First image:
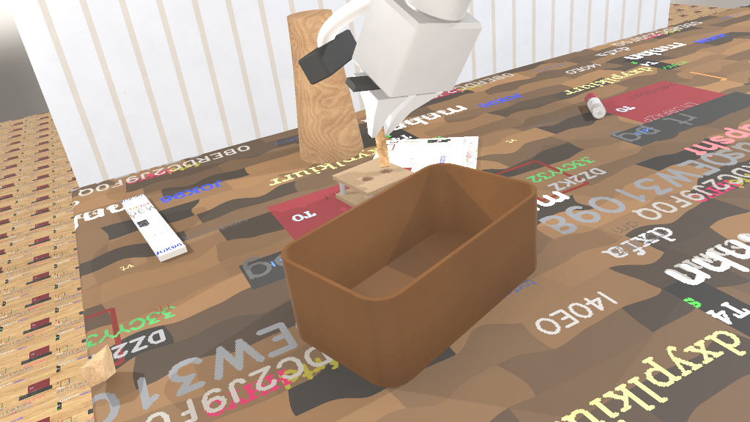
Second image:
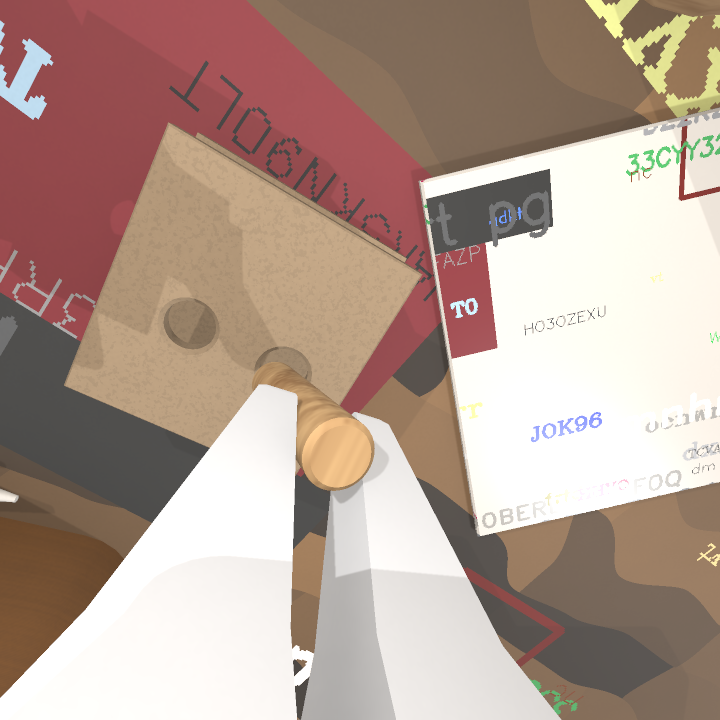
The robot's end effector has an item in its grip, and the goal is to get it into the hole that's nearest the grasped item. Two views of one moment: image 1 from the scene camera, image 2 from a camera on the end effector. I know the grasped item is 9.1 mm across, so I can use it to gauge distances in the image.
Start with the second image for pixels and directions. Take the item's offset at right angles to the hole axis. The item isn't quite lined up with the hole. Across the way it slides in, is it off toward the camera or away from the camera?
away
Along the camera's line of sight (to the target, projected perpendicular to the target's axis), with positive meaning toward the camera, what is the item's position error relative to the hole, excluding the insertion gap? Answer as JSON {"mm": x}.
{"mm": -0.7}
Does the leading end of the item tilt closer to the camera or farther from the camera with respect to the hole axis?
Farther
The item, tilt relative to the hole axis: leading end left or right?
Left
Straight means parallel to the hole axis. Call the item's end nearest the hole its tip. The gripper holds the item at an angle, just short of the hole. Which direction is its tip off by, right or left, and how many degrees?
Left, 14 degrees
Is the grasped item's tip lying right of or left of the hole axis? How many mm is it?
Left, 1.3 mm
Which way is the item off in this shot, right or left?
It's off to the left.
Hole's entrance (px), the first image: [386, 170]
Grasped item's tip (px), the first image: [385, 167]
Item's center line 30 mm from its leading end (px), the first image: [379, 133]
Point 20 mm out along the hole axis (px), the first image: [383, 150]
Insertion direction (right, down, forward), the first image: [0.12, 0.88, 0.46]
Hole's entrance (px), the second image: [283, 373]
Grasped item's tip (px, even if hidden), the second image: [274, 383]
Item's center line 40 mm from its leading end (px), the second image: [336, 451]
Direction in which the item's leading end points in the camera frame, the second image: [-0.36, -0.16, 0.92]
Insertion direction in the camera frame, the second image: [-0.07, -0.37, 0.92]
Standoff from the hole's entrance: 4.2 mm
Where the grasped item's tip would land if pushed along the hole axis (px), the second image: [276, 374]
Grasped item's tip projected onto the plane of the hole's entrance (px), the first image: [385, 171]
